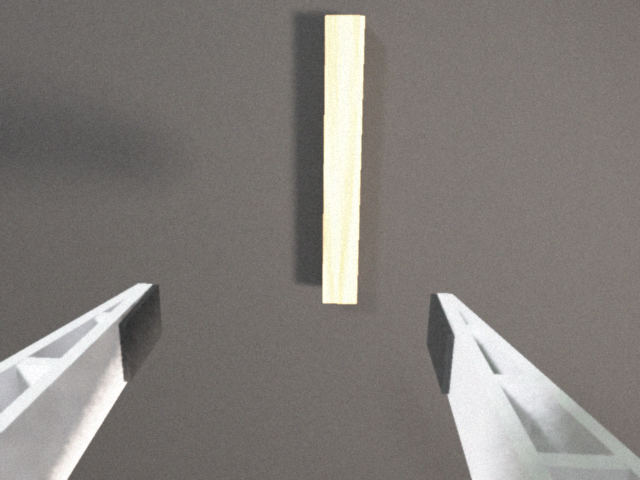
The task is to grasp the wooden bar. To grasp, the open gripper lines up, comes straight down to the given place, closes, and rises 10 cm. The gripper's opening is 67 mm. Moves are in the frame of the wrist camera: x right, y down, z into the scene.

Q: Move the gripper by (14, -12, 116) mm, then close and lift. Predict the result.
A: The fingers miss it, and close on air.

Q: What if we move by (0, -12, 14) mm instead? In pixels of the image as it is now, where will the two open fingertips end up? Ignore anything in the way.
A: (174, 259) and (418, 267)

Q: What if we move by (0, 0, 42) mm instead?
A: (197, 292) and (403, 299)

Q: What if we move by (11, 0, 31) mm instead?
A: (224, 297) and (444, 304)

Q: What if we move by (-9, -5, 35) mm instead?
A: (163, 280) and (377, 287)

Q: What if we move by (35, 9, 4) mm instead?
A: (300, 343) and (562, 352)

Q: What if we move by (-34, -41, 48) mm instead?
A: (99, 169) and (298, 175)

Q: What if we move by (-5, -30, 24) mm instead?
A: (166, 197) and (394, 204)
